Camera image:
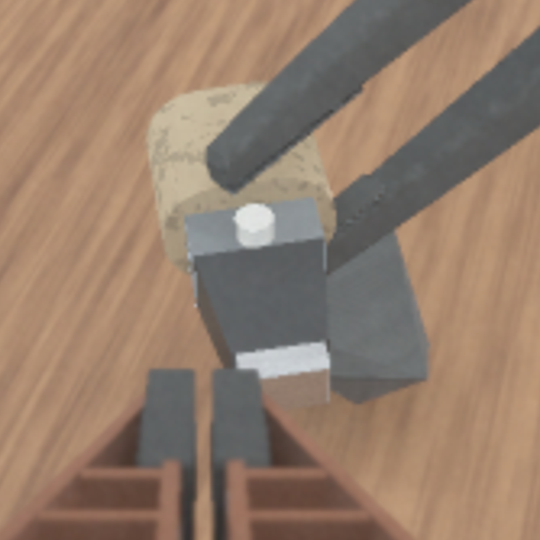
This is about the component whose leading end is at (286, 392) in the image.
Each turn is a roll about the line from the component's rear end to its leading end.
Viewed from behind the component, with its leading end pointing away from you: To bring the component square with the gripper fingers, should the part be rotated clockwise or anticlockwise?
Clockwise

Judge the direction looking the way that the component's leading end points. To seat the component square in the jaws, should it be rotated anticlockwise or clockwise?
Clockwise

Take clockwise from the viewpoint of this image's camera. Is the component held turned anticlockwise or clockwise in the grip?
Clockwise

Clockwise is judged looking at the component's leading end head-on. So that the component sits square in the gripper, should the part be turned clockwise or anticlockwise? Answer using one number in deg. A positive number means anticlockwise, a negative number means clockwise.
12
